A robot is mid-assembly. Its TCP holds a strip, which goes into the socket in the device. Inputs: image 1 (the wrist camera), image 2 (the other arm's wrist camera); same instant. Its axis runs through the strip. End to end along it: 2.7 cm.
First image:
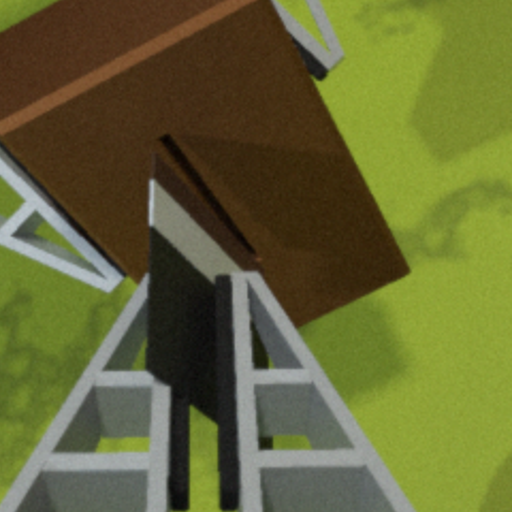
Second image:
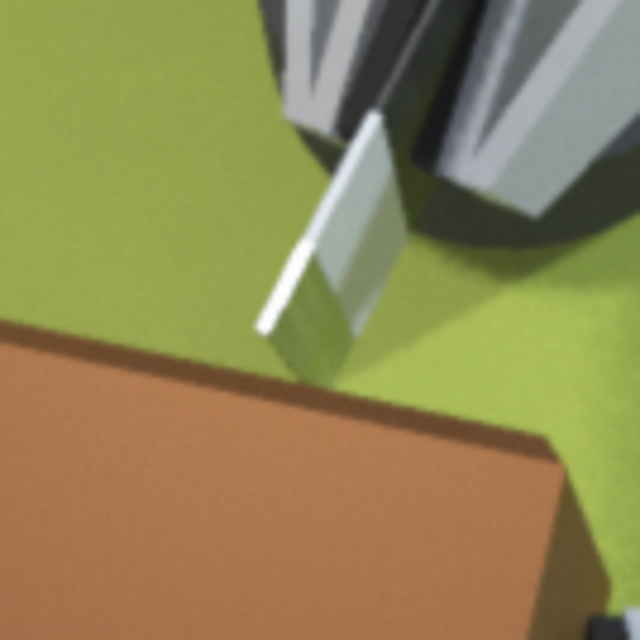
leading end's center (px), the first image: [212, 214]
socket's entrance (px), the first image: [213, 204]
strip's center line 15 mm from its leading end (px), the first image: [214, 324]
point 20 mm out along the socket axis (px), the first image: [257, 333]
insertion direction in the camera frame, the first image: [-0.25, -0.69, 0.68]
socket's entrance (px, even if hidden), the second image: [281, 444]
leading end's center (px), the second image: [294, 372]
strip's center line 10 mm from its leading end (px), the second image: [392, 183]
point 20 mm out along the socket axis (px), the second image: [378, 43]
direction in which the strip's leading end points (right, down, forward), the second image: [-0.46, 0.89, -0.03]
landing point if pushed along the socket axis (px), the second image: [277, 439]
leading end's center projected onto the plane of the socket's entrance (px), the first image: [205, 195]
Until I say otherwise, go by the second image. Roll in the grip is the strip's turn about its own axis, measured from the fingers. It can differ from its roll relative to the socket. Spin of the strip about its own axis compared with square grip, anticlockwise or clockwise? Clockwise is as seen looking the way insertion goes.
anticlockwise
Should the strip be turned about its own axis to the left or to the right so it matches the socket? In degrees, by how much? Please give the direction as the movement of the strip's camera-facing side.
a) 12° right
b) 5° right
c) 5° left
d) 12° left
c
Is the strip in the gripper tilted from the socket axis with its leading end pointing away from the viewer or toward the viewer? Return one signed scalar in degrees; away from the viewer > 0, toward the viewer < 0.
3
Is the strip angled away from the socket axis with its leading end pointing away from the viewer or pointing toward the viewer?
away
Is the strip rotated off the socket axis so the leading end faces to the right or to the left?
left
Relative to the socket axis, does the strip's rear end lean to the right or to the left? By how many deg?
14° right
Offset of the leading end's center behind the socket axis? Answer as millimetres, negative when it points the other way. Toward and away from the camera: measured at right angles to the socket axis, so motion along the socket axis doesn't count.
-2
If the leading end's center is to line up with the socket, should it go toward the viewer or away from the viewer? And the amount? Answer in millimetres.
2 mm away
